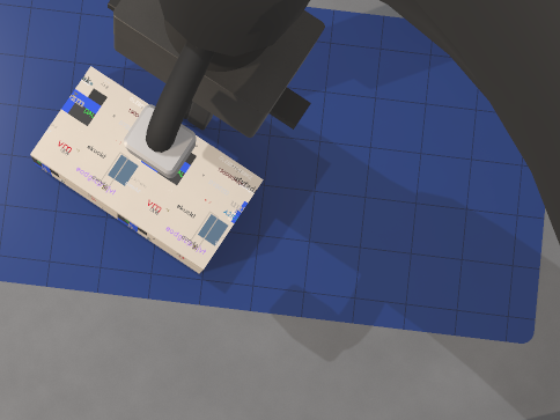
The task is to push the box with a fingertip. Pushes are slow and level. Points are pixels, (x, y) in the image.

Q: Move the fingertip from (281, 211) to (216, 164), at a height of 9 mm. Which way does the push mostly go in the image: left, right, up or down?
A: left

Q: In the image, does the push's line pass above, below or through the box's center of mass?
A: Above it

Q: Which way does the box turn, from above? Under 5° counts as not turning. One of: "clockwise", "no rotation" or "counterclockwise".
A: counterclockwise
